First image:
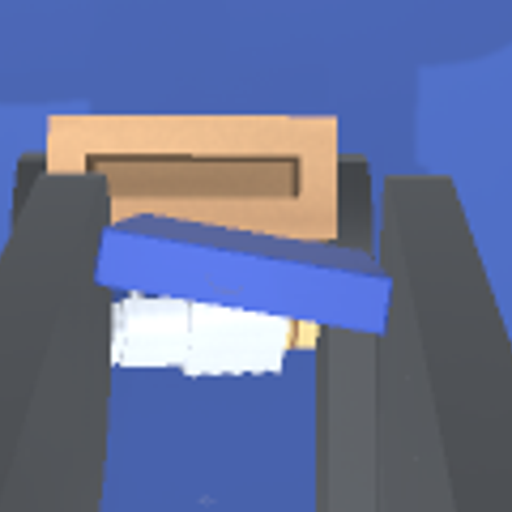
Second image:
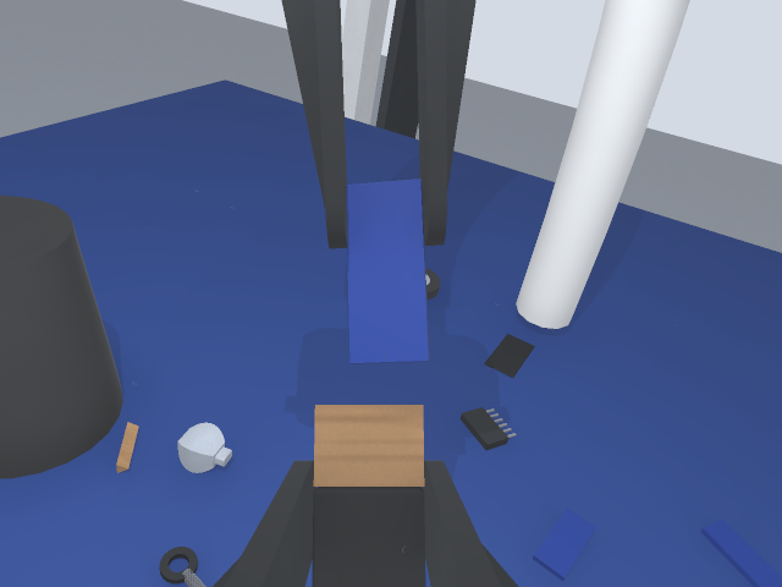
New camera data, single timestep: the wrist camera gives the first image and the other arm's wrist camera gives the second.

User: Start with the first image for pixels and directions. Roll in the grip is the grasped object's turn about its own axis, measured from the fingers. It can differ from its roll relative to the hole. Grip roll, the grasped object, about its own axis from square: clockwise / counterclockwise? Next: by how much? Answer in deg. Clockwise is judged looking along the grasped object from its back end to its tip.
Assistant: Clockwise, 9 deg
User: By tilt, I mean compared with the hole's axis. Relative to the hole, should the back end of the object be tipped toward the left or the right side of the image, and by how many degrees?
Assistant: Toward the right side, 2 degrees
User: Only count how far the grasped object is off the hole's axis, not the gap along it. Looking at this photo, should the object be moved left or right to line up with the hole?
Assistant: It should be moved left.
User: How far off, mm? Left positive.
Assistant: -5.2 mm
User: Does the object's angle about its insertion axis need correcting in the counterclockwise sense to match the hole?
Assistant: Yes.
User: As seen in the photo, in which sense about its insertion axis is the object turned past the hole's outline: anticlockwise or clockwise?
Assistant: clockwise
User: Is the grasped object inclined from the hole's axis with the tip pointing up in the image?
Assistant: Yes
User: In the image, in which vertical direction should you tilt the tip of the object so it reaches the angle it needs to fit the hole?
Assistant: Down
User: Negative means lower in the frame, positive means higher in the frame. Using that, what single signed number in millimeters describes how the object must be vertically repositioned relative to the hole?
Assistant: +6.8 mm
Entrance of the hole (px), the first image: (192, 176)
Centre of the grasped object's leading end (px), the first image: (250, 253)
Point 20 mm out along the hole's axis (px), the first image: (191, 168)
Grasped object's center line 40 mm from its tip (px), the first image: (244, 275)
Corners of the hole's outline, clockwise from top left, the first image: (85, 154), (299, 155), (299, 199), (84, 198)
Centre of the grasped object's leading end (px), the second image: (389, 362)
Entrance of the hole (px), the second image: (369, 404)
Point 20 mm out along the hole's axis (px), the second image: (369, 328)
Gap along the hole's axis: 10.4 mm
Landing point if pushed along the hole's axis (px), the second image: (390, 405)
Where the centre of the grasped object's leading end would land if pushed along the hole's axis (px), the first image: (247, 253)
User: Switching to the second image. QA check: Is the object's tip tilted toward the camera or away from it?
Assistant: The tip is tilted 2° away from the camera.
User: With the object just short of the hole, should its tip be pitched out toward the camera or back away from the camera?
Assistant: Out toward the camera
